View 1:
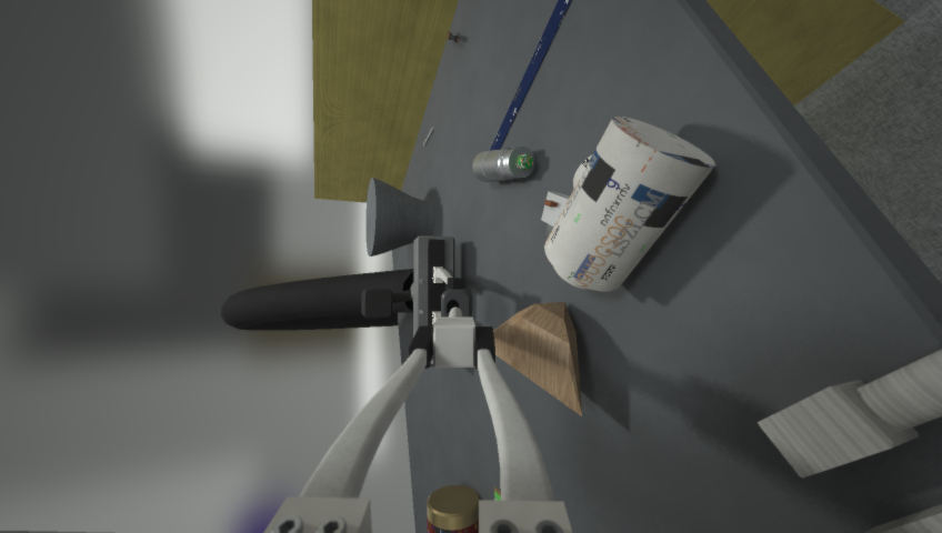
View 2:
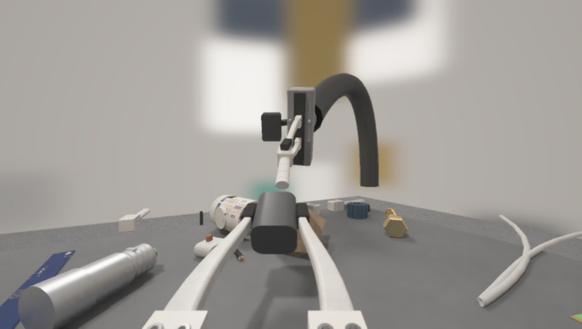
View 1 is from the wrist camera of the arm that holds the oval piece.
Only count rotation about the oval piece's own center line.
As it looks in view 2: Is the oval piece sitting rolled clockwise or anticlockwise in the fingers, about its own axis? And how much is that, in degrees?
0°
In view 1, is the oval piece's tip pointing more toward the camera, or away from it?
Away
